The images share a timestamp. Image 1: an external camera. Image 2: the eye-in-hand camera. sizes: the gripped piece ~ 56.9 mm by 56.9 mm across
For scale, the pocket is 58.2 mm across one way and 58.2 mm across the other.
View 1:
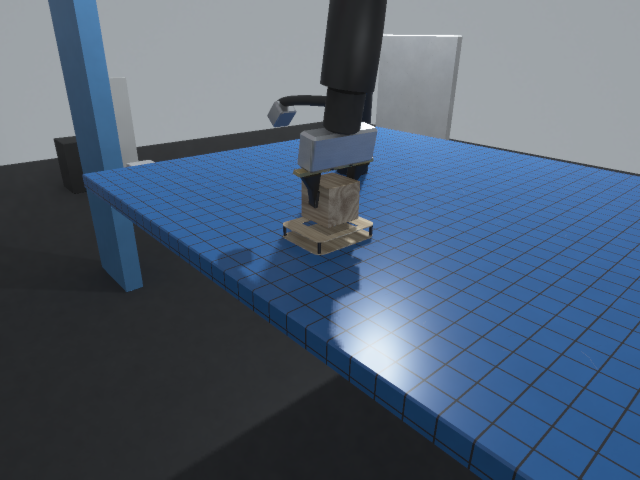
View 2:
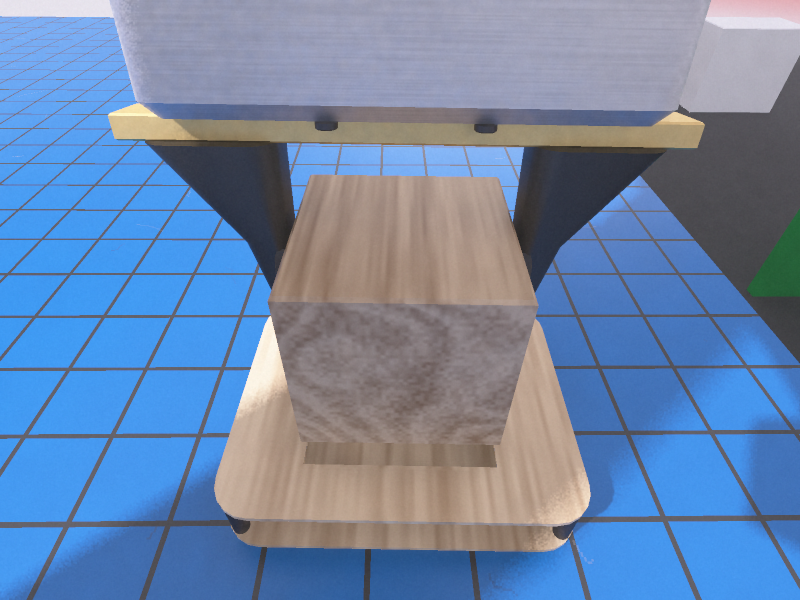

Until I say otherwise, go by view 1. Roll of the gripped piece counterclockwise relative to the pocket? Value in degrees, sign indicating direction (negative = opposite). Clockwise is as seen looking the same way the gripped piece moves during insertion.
0

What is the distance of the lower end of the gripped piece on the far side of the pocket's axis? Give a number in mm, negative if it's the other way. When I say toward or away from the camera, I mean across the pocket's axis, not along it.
0.0

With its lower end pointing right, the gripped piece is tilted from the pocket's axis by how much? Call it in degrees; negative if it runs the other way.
0

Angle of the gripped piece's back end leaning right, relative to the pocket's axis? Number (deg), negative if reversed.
0
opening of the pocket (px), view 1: (329, 223)
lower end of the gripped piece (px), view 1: (329, 217)
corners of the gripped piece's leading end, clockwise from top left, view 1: (302, 216), (331, 208), (357, 218), (328, 228)
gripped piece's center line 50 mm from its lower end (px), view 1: (330, 183)
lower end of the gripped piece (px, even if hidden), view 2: (401, 368)
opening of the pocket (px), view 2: (401, 386)
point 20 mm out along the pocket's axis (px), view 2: (402, 347)
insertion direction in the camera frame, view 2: [-0.01, 0.75, 0.66]
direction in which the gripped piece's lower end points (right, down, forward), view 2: [-0.01, 0.75, 0.66]
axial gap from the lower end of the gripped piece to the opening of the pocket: 9.4 mm
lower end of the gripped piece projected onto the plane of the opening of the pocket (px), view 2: (401, 386)
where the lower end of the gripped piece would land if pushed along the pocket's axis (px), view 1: (329, 223)
